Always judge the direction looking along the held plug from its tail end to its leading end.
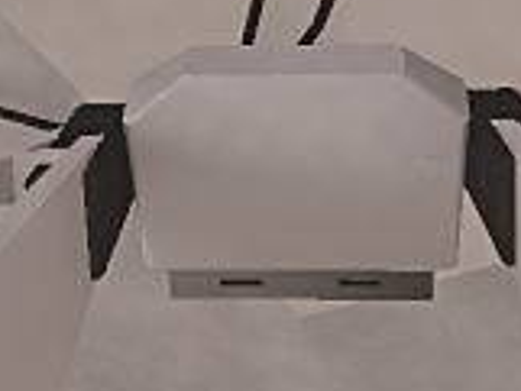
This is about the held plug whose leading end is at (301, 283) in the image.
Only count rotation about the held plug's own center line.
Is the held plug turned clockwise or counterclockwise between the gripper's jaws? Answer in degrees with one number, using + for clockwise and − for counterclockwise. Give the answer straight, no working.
2.6
